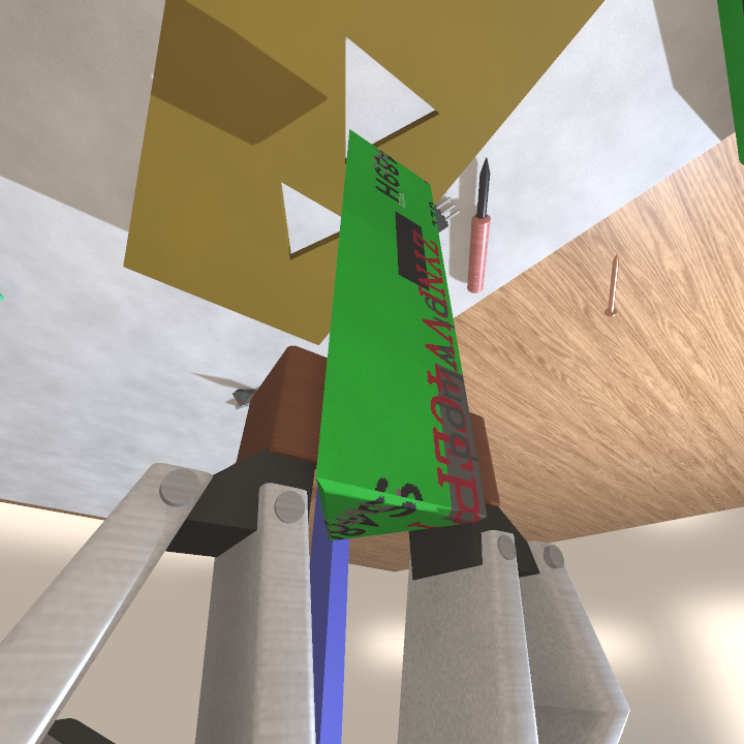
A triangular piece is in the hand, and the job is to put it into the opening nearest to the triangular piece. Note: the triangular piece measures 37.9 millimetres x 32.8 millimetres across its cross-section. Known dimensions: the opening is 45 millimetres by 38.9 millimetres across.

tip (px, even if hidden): (376, 180)
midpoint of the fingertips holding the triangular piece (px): (371, 409)
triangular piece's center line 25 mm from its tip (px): (376, 214)
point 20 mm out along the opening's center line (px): (376, 130)
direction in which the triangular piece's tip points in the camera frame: [0.01, -0.80, 0.60]
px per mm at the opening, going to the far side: 2.8
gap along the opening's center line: 22.9 mm
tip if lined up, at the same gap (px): (376, 133)
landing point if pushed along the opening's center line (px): (376, 154)

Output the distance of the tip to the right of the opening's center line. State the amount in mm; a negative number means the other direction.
-0.1

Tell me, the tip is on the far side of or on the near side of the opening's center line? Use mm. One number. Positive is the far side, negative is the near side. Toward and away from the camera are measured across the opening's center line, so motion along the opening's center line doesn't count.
+17.4
